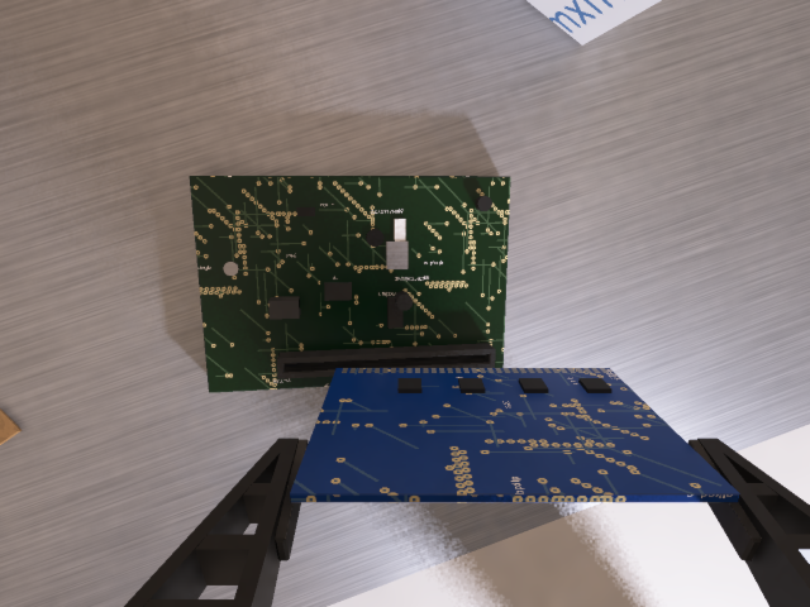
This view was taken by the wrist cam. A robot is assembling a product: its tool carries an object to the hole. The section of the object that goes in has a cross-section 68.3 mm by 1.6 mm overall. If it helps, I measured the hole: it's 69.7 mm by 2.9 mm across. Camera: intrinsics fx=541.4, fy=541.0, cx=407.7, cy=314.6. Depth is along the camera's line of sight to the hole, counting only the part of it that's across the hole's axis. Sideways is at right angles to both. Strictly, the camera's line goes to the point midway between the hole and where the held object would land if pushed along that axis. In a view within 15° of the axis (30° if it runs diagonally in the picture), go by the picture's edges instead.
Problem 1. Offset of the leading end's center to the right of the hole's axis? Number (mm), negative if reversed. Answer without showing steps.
19.9
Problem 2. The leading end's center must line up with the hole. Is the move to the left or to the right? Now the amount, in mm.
19.9 mm left
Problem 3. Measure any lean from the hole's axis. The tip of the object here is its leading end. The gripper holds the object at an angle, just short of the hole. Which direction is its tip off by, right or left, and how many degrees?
Right, 8.2 degrees
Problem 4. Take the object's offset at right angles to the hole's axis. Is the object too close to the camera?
Yes.
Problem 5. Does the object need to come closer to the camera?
No.
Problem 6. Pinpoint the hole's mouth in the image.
(389, 363)
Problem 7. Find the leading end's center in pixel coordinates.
(472, 370)
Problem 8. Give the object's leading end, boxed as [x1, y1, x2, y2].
[341, 367, 603, 373]
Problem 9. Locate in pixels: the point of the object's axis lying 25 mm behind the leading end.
(486, 413)
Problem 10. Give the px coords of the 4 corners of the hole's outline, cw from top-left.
(284, 364), (489, 354), (489, 362), (284, 372)
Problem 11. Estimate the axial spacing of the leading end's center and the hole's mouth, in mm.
47.8
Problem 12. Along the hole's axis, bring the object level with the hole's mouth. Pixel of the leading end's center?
(435, 324)
